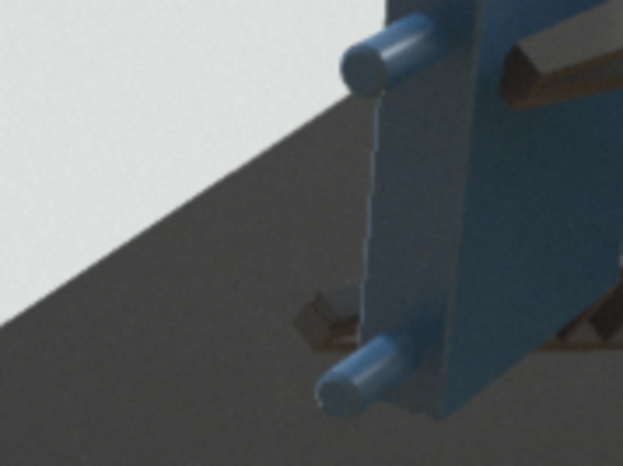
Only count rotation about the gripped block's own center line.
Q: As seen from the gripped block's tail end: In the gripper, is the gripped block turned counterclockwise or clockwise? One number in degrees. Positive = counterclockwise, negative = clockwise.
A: -32
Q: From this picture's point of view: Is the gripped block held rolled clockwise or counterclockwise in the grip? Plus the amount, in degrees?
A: Counterclockwise, 32°
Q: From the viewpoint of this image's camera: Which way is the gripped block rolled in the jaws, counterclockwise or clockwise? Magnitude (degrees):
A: Counterclockwise, 32°
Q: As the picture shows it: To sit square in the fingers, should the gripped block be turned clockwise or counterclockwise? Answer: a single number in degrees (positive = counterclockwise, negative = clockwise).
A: -32
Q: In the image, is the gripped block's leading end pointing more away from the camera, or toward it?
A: Toward
